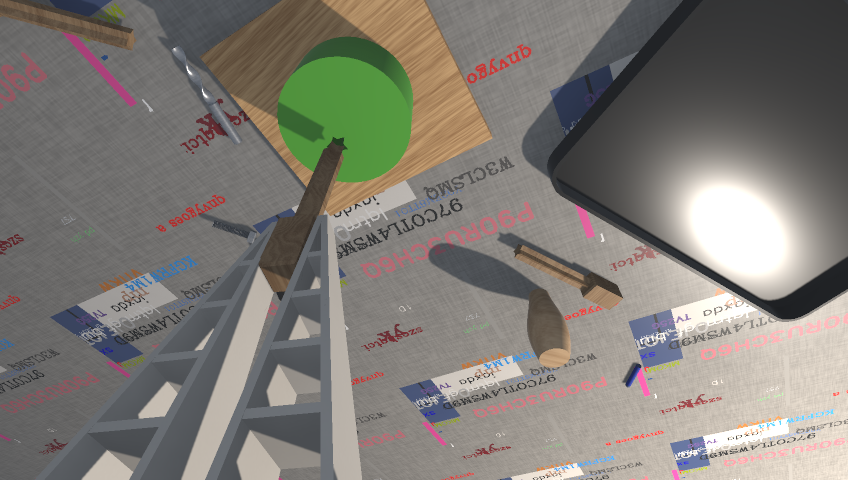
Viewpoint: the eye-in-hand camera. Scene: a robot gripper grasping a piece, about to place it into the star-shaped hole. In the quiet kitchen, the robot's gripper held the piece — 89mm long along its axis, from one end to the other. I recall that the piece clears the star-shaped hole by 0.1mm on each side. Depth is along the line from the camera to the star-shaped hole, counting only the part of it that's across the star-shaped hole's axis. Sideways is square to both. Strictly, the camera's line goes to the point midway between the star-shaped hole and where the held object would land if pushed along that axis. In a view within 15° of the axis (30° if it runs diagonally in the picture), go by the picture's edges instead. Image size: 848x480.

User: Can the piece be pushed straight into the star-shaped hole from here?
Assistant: Not yet. Tilt the piece's tail end 2.5° to the near side, pivoting on its tip. Turn it 18.9° counterclockwise, as seen from its tail end. Then slide it straight in.

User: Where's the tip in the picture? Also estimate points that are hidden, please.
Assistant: (335, 150)

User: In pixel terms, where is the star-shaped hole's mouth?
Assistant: (337, 144)

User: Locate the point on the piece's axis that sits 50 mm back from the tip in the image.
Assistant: (310, 211)

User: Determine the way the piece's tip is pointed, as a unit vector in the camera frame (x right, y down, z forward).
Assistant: [0.05, -0.64, 0.77]

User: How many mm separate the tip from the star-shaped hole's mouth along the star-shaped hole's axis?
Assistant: 6.3 mm

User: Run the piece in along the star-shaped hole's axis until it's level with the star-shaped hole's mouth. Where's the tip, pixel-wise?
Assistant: (337, 144)
